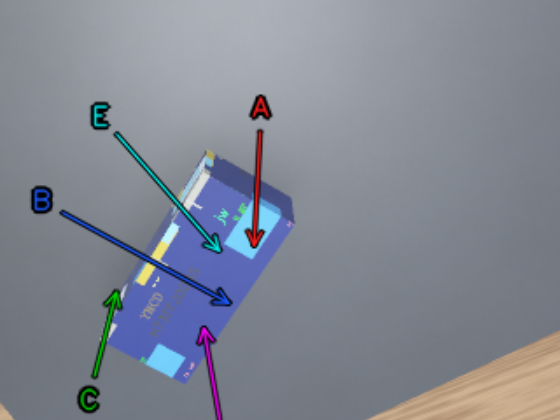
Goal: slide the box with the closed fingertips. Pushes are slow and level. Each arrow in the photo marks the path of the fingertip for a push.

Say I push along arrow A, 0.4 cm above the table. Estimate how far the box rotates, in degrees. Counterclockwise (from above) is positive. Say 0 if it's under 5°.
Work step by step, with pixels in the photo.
The push goes from [260, 131] to [254, 245].
In the photo, it goes mostly down.
The center of mass is at [195, 268]. Projected to the push's height, it's at [197, 258].
The push's line passes right of the center of mass.
Pushing down, right of the center of mass, turns it clockwise.
Answer: -19
